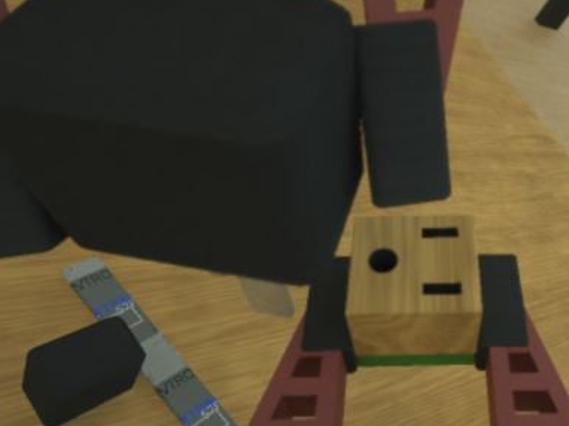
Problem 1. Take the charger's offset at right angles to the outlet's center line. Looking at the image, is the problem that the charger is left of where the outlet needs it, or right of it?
It's left of it.
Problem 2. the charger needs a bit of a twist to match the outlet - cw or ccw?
ccw
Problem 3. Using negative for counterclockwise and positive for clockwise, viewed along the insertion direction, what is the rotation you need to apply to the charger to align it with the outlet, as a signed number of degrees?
-11.1°
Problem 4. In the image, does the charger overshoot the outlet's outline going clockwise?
Yes.
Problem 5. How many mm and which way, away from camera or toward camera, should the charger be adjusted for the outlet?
1 mm away from the camera.
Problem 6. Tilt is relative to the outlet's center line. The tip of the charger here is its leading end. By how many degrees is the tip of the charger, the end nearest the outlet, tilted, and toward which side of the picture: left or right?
1.9° to the left
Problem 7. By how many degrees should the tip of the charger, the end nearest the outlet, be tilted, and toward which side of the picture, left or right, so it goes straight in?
1.9° to the right
